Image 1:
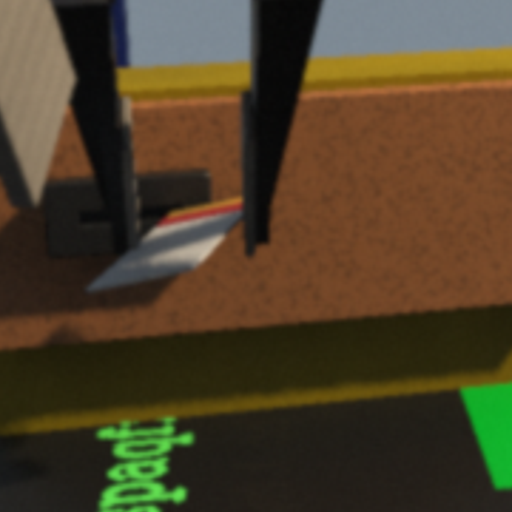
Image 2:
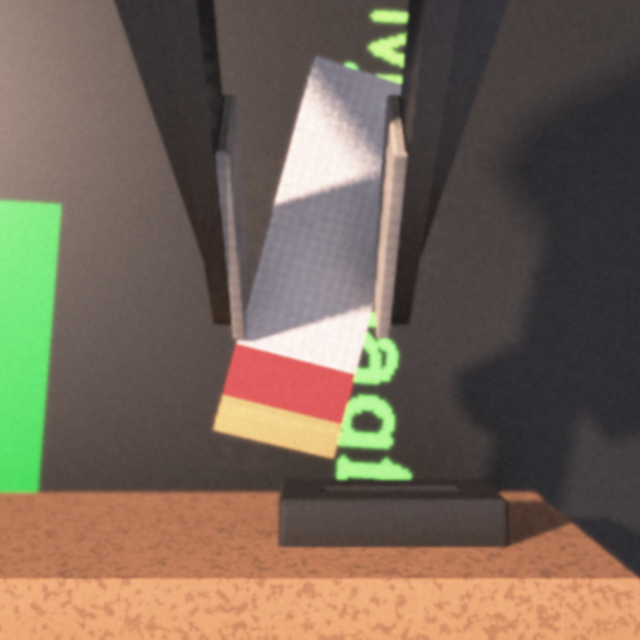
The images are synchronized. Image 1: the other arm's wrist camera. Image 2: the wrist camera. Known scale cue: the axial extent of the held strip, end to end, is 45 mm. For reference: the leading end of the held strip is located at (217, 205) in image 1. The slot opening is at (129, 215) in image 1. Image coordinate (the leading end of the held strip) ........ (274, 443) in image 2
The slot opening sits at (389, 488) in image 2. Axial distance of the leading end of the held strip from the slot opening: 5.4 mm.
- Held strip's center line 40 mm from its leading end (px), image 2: (362, 111)
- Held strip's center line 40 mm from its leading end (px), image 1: (148, 270)
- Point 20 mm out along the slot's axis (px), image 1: (128, 242)
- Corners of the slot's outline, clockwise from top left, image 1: (77, 213), (180, 205), (181, 218), (78, 226)
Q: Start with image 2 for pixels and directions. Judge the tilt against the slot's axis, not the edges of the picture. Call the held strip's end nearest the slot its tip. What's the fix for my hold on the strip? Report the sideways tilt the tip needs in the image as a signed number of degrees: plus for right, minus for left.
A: 15°
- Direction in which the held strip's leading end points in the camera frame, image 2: [-0.26, 0.96, -0.08]
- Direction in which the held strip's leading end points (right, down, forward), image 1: [0.00, -0.12, 0.99]
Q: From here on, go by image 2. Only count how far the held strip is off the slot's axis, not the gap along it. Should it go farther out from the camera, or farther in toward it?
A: Farther out from the camera, 2.0 mm.
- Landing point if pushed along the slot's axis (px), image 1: (216, 198)
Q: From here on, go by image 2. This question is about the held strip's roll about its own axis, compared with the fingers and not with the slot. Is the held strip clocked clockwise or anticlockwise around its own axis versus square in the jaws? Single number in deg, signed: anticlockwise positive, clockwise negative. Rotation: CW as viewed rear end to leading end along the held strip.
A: 11
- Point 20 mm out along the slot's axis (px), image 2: (388, 316)
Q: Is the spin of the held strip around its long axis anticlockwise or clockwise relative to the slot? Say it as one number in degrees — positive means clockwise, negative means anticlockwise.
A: -11
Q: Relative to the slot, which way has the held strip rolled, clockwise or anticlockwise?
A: Anticlockwise
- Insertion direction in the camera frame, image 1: [-0.26, -0.10, 0.96]
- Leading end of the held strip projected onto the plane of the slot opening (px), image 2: (273, 491)
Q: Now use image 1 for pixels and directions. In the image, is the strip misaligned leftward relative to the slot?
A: No
